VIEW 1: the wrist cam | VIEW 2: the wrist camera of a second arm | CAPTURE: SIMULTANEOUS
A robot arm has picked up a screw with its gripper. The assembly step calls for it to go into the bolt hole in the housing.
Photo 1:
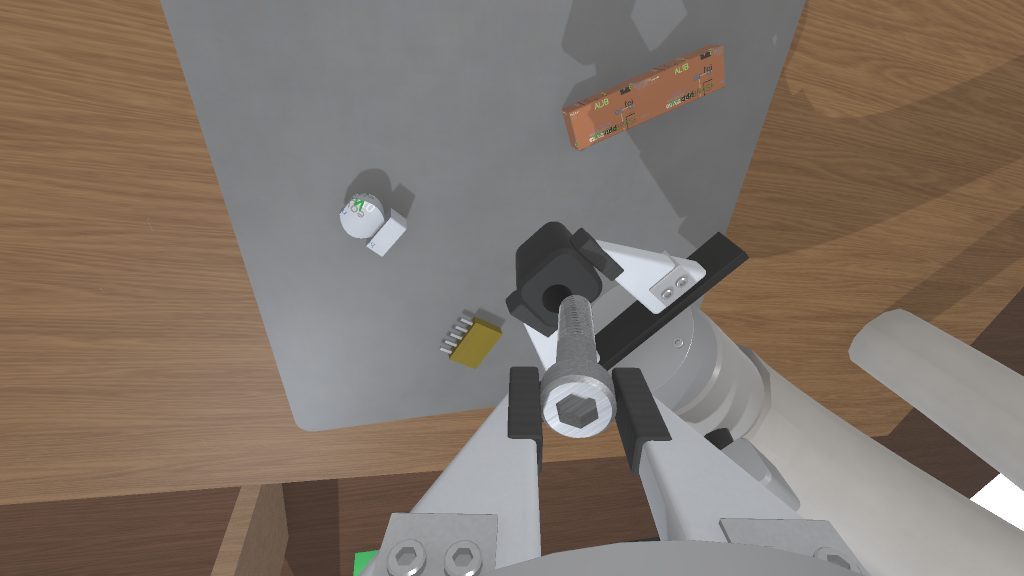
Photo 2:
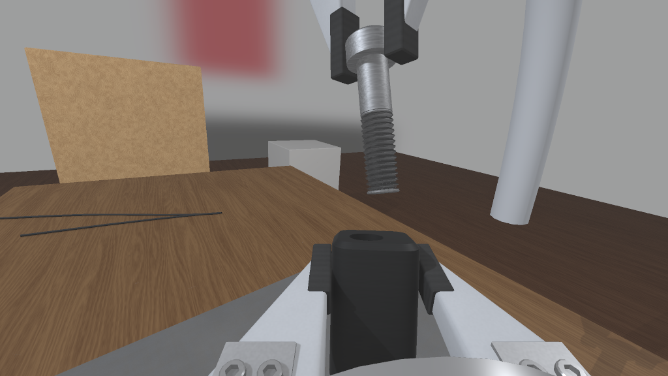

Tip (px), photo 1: (575, 309)
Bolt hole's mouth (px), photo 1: (557, 298)
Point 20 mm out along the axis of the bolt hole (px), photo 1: (563, 321)
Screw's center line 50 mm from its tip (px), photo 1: (576, 392)
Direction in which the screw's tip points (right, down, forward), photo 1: [0.13, -0.39, 0.91]
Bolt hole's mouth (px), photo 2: (366, 236)
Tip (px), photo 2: (383, 193)
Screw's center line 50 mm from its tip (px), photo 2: (371, 58)
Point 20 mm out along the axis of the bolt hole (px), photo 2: (367, 182)
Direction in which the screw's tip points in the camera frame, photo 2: [0.08, 1.00, -0.06]
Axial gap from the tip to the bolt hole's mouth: 16.3 mm
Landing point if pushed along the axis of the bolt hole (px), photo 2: (381, 238)
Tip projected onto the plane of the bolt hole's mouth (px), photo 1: (569, 292)

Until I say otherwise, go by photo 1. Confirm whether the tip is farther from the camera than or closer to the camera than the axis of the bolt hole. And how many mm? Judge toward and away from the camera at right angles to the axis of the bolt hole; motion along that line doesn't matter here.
Closer, 1.4 mm

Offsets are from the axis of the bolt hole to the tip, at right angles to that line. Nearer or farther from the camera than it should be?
nearer

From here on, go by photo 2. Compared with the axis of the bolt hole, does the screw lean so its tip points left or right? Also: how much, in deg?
Right, 6°
